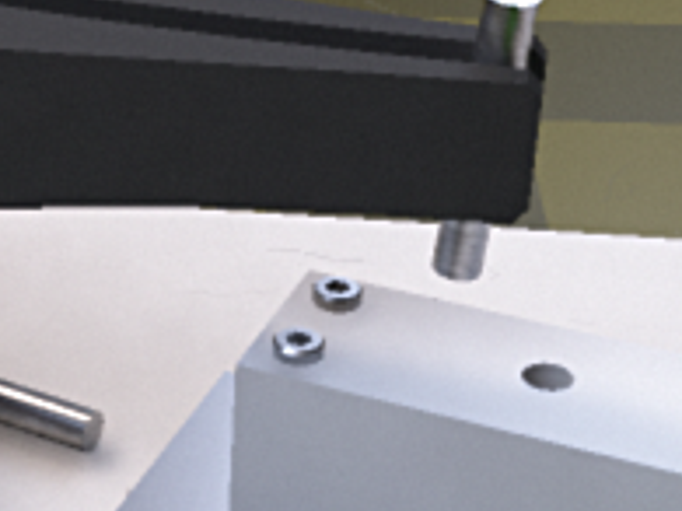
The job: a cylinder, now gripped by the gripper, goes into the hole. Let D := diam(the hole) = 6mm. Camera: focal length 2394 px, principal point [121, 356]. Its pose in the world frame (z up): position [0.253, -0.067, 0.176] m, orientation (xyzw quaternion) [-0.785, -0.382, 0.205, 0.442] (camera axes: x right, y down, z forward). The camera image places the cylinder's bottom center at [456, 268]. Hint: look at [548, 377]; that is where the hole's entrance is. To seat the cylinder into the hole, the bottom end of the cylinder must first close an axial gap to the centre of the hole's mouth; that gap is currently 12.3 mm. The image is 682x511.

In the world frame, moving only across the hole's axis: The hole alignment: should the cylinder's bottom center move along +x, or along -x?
+x

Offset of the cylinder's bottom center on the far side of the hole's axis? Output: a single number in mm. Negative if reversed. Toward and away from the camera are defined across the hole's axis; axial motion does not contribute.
0.6

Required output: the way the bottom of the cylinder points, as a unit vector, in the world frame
[-0.07, -0.05, -1.00]

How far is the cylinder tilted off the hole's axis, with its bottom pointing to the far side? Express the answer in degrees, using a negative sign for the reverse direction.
0

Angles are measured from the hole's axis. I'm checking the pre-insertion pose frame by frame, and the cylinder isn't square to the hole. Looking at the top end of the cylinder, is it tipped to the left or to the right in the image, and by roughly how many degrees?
To the right, about 5°

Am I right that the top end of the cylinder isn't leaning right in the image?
No

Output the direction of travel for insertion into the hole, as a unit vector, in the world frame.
[0.00, 0.00, -1.00]

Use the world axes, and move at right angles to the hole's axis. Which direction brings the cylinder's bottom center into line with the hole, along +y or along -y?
+y

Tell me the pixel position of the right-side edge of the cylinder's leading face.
[481, 273]

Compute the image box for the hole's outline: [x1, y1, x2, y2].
[521, 363, 574, 391]

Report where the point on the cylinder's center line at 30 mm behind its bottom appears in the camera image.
[506, 21]

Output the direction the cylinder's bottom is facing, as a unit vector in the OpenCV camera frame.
[-0.10, 0.84, 0.54]

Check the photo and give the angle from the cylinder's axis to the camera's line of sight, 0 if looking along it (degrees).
61°

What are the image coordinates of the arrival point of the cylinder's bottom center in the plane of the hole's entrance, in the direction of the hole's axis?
[446, 362]

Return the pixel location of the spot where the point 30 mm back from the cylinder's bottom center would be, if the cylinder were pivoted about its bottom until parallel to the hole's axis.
[481, 18]
